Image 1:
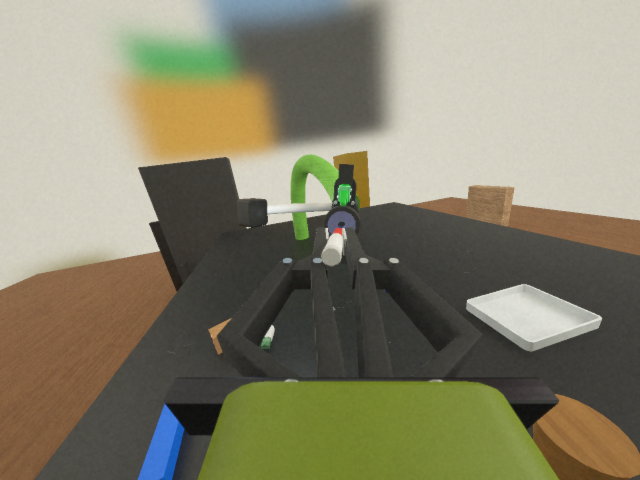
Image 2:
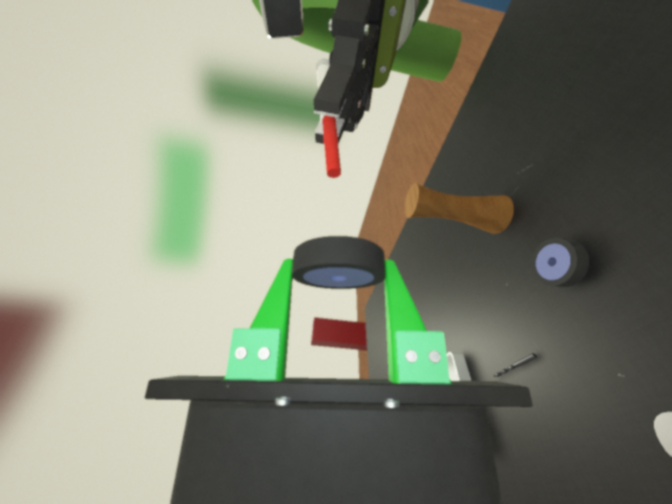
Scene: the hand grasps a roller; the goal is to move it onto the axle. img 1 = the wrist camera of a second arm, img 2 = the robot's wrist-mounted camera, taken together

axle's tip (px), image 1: (338, 232)
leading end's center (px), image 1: (341, 225)
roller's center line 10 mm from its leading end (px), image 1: (342, 223)
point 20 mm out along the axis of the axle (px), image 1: (339, 228)
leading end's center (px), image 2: (338, 253)
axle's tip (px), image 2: (334, 173)
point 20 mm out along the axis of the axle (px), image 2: (337, 208)
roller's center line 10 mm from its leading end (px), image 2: (338, 276)
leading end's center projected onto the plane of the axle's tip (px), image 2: (331, 175)
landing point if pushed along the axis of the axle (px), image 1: (340, 230)
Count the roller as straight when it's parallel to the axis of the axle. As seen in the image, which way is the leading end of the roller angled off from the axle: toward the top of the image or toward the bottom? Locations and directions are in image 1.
bottom
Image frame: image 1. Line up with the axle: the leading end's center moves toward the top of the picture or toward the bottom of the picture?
down
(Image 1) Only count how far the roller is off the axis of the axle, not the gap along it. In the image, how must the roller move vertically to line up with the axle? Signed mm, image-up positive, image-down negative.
-1.0 mm
